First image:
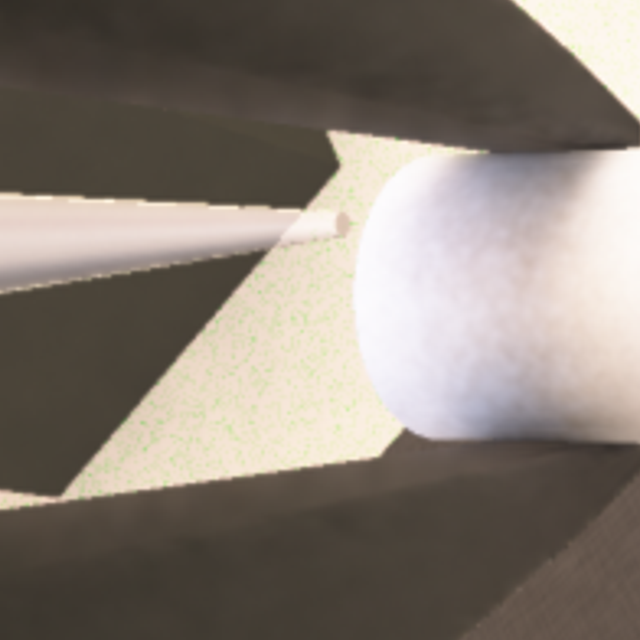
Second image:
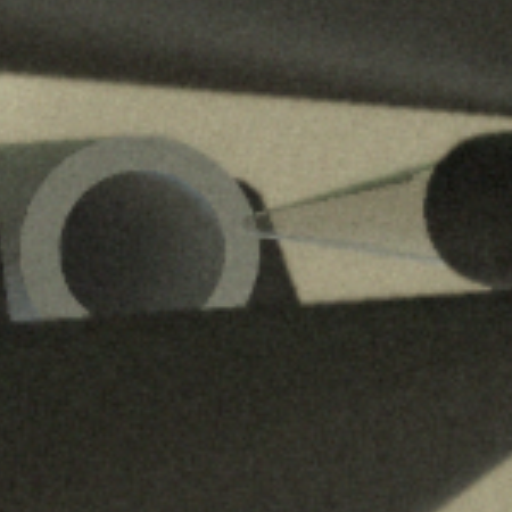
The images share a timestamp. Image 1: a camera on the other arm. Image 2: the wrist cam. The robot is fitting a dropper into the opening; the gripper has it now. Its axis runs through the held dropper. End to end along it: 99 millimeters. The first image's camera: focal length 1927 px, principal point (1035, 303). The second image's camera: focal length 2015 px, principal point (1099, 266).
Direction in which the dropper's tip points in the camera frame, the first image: [0.94, -0.03, -0.33]
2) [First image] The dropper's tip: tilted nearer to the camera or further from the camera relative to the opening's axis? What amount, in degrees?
1.8° nearer
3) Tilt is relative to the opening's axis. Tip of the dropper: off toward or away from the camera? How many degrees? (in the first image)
Toward, 1.8°
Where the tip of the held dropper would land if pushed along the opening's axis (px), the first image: (457, 222)
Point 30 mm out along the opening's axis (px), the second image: (305, 255)
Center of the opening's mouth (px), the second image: (144, 250)
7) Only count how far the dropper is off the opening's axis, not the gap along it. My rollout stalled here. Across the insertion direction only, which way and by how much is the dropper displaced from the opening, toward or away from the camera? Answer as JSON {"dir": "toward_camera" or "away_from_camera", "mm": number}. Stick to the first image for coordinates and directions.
{"dir": "away_from_camera", "mm": 1.8}
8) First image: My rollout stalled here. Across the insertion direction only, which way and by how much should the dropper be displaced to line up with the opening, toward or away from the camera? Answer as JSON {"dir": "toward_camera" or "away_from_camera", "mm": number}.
{"dir": "toward_camera", "mm": 1.8}
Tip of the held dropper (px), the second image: (253, 224)
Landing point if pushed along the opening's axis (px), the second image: (203, 224)
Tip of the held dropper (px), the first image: (342, 224)
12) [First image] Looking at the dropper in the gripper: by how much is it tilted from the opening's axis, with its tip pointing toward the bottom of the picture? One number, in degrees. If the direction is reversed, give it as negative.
-1.8
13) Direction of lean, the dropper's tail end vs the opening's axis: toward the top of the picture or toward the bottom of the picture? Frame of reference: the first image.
Down
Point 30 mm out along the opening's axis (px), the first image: (108, 297)
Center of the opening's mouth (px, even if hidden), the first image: (444, 296)
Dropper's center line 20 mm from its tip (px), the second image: (358, 218)
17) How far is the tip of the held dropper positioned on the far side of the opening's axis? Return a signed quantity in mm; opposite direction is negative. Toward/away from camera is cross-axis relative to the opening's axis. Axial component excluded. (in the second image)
5.1
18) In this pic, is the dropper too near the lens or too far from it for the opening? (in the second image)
Too far
